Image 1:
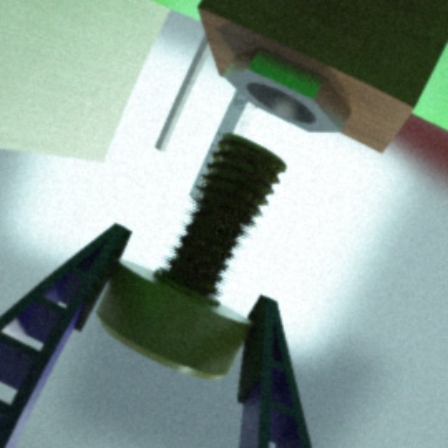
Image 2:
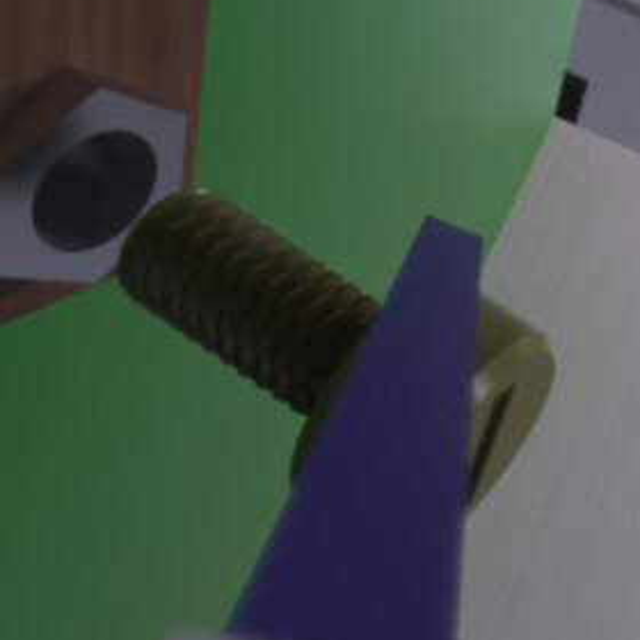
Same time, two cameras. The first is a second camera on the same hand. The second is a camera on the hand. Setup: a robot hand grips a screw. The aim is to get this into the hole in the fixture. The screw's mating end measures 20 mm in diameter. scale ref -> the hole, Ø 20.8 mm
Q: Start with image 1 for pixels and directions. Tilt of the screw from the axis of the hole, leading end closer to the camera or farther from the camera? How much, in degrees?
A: farther, 1 deg
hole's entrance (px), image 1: [281, 103]
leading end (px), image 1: [255, 149]
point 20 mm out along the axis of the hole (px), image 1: [245, 170]
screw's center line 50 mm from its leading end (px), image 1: [169, 325]
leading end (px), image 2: [171, 242]
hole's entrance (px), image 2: [97, 192]
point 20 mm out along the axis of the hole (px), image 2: [203, 263]
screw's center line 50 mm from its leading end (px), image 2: [445, 429]
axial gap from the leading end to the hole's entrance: 14 mm
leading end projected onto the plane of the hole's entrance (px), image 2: [97, 193]
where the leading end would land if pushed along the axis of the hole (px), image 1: [280, 103]
